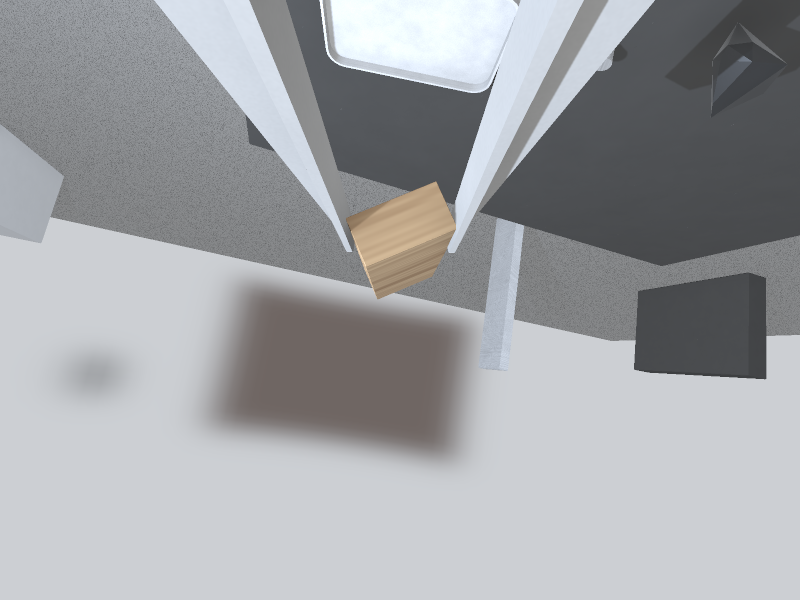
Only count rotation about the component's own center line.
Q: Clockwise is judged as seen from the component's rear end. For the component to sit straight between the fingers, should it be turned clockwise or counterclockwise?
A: Clockwise
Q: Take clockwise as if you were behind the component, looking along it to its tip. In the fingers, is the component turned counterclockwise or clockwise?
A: Counterclockwise
